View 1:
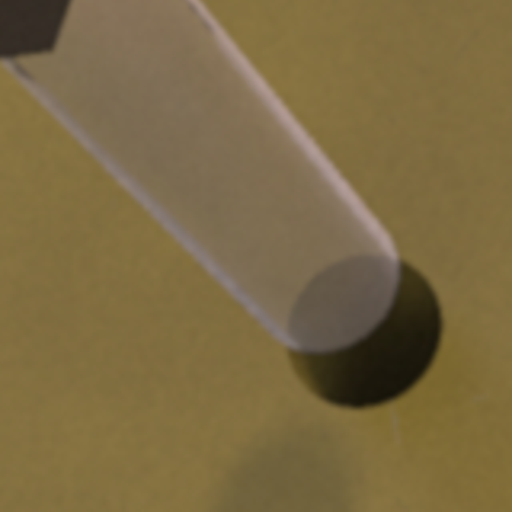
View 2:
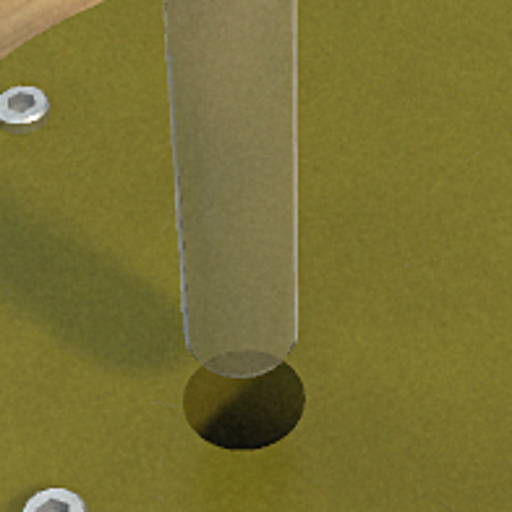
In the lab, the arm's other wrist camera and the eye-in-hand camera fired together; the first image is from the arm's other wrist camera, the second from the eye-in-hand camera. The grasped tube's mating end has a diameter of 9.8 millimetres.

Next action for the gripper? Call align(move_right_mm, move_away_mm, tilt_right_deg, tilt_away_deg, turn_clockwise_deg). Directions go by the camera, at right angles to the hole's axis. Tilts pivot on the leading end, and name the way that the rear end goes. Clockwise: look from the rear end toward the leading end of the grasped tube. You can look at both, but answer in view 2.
align(0.0, 0.4, 0, 0, 0)
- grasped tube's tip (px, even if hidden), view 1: (328,283)
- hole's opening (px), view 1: (363,330)
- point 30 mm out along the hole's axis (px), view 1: (207,156)
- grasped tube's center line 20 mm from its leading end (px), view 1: (220,163)
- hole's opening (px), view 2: (244,399)
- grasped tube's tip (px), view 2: (241,336)
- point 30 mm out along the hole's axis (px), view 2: (235,150)
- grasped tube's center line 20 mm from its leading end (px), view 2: (235,165)
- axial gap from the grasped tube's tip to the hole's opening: 9 mm
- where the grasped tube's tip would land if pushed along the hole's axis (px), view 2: (243,402)
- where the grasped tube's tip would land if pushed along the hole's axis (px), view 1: (369,329)
